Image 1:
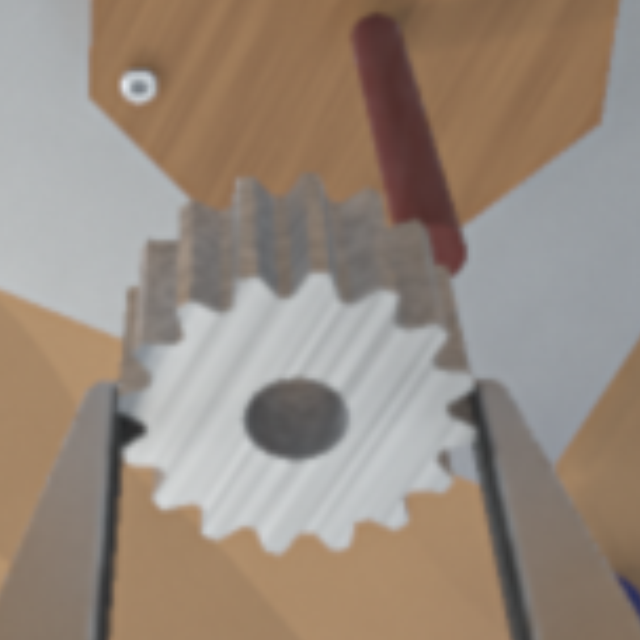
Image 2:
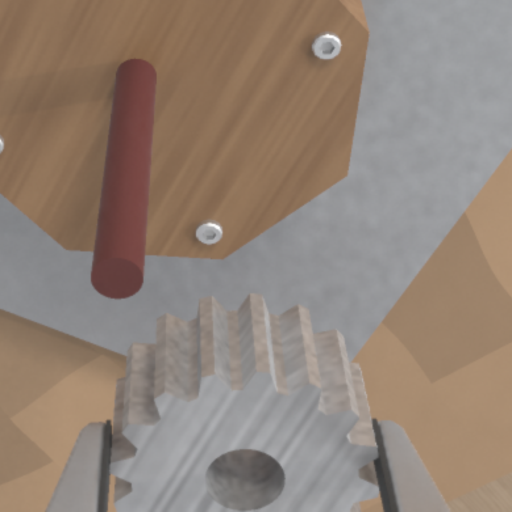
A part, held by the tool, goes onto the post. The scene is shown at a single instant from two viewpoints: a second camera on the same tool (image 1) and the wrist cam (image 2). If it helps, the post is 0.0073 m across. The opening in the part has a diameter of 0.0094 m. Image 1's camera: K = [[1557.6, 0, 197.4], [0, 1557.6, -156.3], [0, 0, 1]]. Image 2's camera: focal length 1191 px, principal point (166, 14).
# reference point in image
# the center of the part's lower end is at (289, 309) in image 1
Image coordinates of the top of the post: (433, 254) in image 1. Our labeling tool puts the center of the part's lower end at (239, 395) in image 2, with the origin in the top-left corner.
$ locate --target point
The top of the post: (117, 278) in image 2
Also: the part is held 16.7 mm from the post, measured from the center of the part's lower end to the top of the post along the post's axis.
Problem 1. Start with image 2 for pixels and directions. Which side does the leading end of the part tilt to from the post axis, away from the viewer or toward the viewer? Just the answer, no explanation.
away
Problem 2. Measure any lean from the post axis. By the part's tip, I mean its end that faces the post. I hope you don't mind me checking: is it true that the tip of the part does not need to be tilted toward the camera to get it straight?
No
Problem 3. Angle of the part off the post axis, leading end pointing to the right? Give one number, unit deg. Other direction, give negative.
-1
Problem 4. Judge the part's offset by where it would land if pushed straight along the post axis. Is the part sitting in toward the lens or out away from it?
out
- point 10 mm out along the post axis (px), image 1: (447, 309)
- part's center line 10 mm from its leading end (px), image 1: (294, 383)
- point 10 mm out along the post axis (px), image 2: (112, 328)
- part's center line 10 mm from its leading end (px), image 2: (243, 452)
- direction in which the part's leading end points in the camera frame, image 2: [0.01, -0.39, 0.92]
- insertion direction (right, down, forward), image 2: [0.03, -0.46, 0.89]
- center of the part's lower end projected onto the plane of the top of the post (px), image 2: (235, 306)
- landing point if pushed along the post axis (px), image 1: (280, 217)
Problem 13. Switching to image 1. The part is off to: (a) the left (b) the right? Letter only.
a
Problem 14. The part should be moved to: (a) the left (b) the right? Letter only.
b
